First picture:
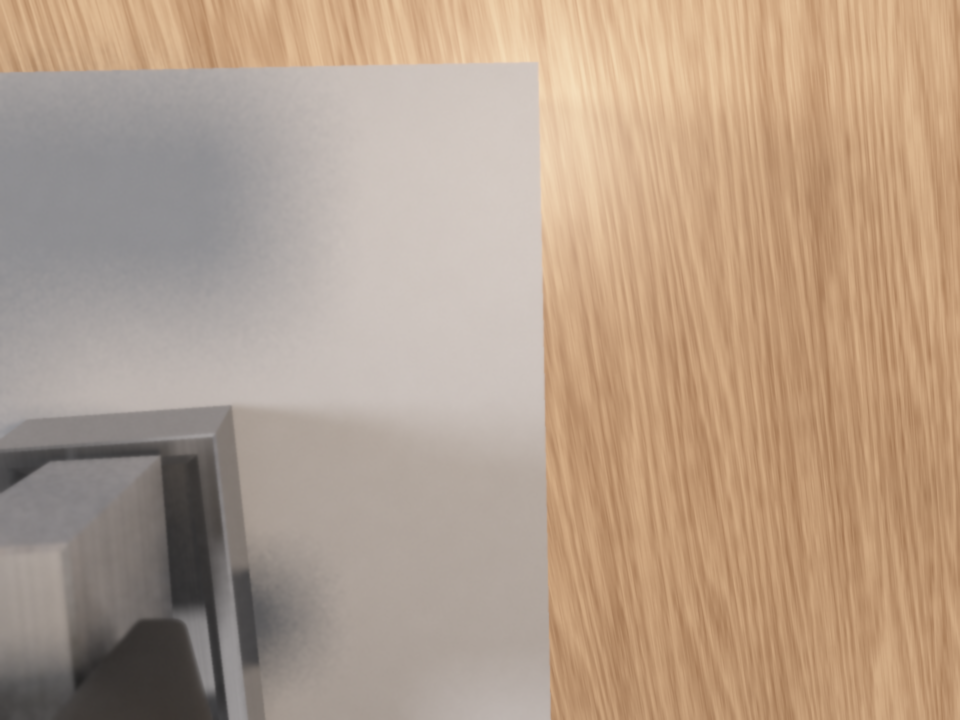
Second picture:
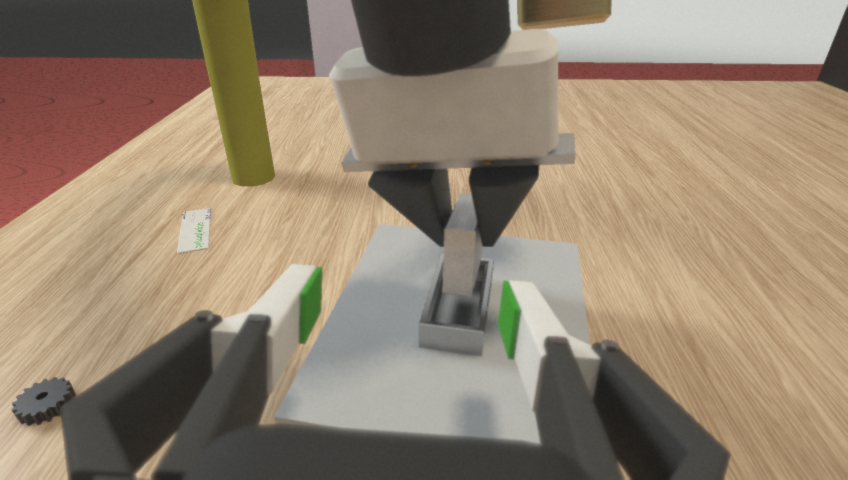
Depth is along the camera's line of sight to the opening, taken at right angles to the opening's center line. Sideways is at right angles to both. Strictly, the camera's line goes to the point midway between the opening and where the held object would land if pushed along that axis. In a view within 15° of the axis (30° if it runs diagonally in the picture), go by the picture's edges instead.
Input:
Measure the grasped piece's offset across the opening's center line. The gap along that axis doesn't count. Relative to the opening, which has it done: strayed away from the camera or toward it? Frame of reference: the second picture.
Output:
away

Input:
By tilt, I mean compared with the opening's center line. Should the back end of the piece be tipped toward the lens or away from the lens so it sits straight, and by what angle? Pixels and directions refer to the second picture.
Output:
Toward the lens, 5°

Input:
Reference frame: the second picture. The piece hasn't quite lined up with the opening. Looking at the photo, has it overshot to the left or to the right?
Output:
It has overshot to the right.

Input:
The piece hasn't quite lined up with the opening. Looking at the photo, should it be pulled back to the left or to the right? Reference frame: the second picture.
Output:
It should be pulled back to the left.

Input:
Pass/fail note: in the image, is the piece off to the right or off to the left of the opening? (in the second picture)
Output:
Off to the right
